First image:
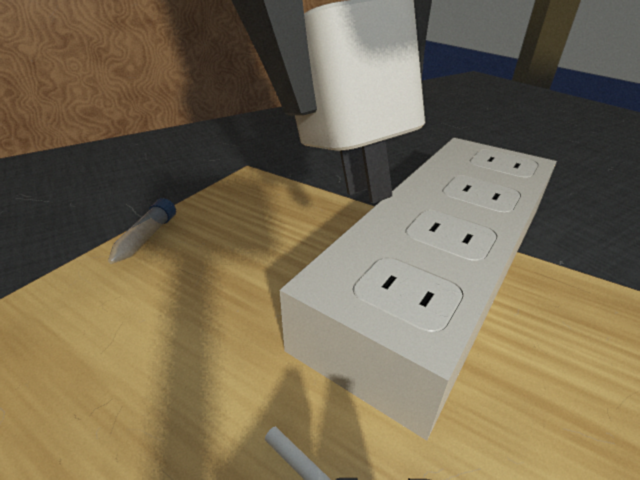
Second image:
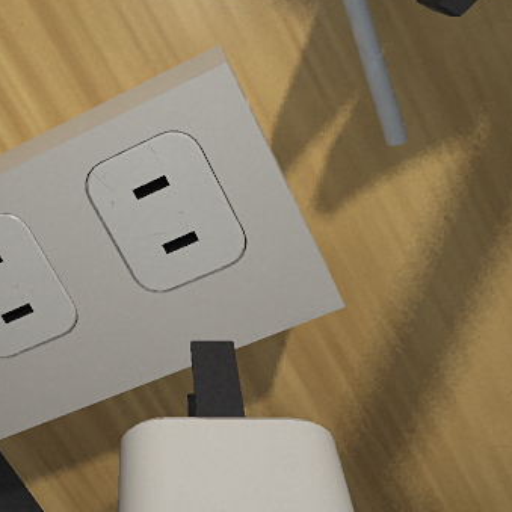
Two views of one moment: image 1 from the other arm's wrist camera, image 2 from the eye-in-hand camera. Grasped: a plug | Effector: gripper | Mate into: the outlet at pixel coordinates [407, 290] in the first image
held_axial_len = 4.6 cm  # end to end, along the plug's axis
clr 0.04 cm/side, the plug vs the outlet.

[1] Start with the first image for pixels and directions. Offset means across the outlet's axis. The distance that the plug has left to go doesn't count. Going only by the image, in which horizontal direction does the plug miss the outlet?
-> Leftward
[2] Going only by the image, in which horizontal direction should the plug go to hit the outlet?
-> Rightward
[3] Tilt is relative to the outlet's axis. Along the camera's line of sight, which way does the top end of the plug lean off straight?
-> Away from the camera
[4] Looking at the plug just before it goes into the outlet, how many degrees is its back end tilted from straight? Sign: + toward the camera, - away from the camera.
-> -10°
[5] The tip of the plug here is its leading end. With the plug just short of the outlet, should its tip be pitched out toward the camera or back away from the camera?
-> Back away from the camera
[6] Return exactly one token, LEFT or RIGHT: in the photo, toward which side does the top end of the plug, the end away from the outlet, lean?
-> LEFT
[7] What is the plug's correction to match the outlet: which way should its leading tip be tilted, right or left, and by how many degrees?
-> Left, 15 degrees
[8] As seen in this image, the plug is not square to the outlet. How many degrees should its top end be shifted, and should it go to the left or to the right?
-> 15 degrees, to the right
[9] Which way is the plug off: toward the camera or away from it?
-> Away from the camera, 5.1 mm.
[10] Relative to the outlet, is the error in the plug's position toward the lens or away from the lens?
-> Away from the lens
